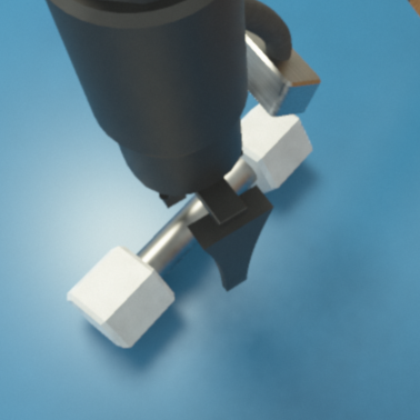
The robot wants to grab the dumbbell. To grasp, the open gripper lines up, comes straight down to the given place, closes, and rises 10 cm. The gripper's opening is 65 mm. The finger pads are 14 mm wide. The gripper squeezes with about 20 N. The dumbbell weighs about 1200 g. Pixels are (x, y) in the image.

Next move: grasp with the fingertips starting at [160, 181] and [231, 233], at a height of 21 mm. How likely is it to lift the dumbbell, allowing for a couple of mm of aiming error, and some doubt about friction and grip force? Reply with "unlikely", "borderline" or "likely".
likely
